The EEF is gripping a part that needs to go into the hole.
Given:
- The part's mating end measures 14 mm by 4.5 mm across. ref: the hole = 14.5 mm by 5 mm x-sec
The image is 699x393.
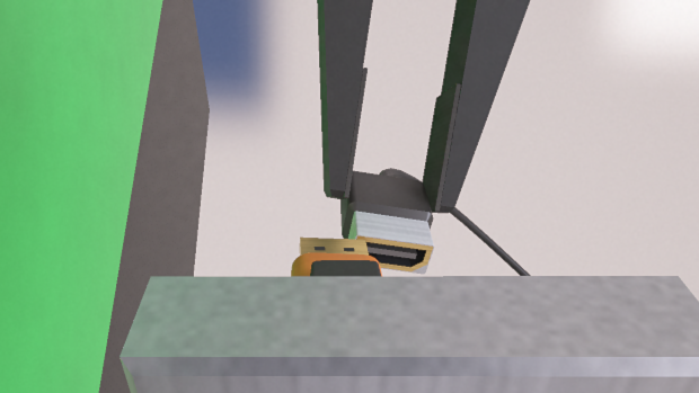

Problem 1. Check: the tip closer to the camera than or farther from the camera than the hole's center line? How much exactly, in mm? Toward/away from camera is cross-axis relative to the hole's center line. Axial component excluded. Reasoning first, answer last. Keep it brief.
Tip at (331, 246), hole at (391, 255)
Gap along the axis ≈ 0.6 mm
Pushed straight in, it lands at (331, 244)
Its miss has a component of 16.0 px closer to the camera
Scale that way ≈ 3.82 px/mm
Offset = 16.0 / 3.82 = 4.2 mm
So: closer, 4.2 mm
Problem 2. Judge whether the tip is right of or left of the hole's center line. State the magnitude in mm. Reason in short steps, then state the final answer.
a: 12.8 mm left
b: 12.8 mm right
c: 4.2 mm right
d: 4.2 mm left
Tip at (331, 246), hole at (391, 255)
Gap along the axis ≈ 0.6 mm
Pushed straight in, it lands at (331, 244)
Its miss has a component of 58.8 px left
Scale that way ≈ 4.61 px/mm
Offset = 58.8 / 4.61 = 12.8 mm
So: a
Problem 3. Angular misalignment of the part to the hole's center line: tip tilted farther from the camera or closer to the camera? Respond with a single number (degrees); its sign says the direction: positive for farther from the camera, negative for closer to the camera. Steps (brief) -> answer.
If it were straight, the part would be seen about 33° from end-on
It's seen about 35° from end-on
Its tail end leans 35 - 33 = 2° farther from the camera, so its tip points closer to the camera
So: -2
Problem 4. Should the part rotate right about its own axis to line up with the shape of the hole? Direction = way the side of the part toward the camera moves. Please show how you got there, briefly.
Across its tip, its midline runs from (299, 245) to (363, 247)
Matched to the hole, that would run from (299, 243) to (363, 249)
So it's rolled about 4° left
So: yes
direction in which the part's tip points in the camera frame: [-0.06, -0.64, 0.77]
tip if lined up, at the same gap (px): (391, 256)
